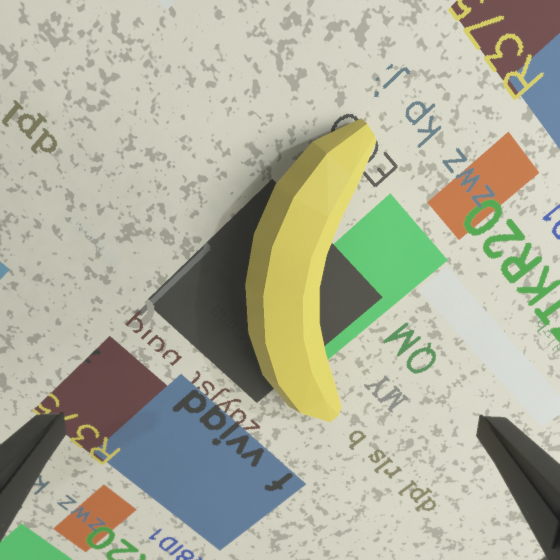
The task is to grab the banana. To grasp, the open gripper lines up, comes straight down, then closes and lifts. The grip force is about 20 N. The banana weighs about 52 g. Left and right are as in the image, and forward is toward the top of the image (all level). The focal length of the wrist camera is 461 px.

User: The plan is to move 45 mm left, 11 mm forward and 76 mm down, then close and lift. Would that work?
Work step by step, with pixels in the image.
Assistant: Open fingertips: [30, 283] and [286, 285]
Their height above the table: 12 mm
Way in: a finger hits the banana at [288, 297].
Answer: No

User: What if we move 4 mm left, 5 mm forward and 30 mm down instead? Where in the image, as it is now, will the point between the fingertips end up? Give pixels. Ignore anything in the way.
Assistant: [260, 350]

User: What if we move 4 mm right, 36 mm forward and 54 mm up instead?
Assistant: [302, 434]

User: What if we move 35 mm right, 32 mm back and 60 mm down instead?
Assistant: [364, 401]

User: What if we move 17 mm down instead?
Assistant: [273, 387]

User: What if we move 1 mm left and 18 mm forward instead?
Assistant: [269, 355]

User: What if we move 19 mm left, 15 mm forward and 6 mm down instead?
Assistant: [195, 356]

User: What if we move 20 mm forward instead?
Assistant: [272, 349]
